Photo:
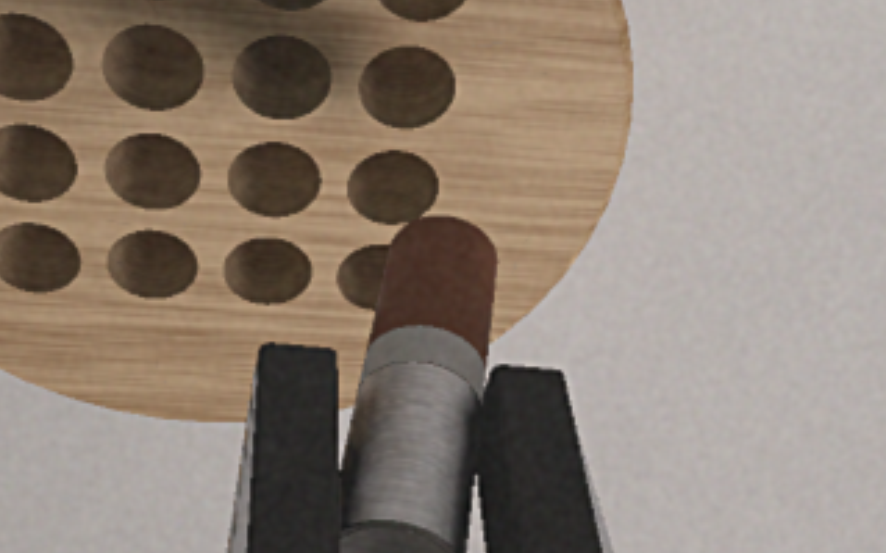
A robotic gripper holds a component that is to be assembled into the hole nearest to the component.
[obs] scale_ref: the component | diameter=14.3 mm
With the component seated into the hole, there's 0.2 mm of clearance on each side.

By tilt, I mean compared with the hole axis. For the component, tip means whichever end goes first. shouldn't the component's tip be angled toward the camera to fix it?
yes
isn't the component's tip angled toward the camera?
no
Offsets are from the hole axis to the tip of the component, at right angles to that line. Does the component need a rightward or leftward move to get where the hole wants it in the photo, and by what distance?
Leftward, 2.4 mm
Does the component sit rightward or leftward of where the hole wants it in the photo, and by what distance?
Rightward, 2.4 mm
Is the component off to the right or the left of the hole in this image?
The right
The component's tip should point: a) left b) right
a
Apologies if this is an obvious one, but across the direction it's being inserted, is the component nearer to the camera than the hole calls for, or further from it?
further
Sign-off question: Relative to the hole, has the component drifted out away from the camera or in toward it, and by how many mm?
Out away from the camera, 4.0 mm
